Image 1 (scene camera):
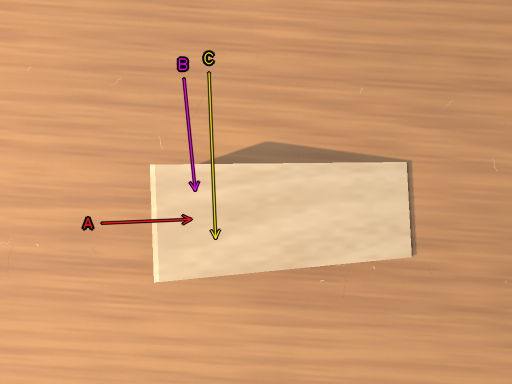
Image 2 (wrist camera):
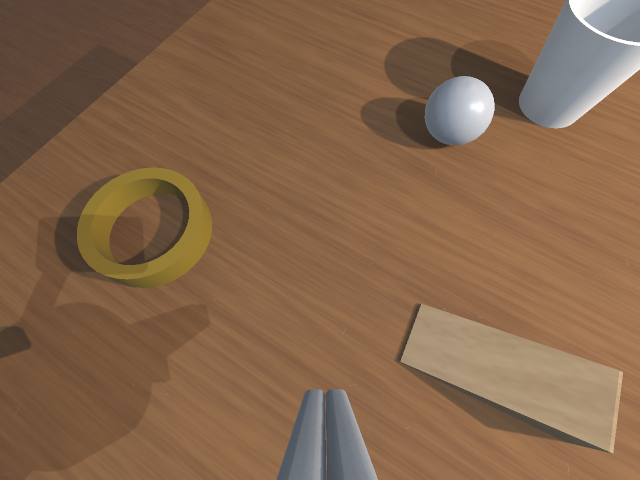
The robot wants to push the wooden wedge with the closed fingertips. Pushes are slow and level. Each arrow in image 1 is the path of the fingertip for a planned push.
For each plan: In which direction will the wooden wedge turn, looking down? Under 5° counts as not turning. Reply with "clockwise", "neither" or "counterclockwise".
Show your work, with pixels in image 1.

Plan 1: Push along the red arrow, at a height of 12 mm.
Center of mass: (256, 216)
Path: (102, 223) to (191, 219)
The line of the push goes through the center of mass.
That leaves almost no lever to turn it.
Answer: neither
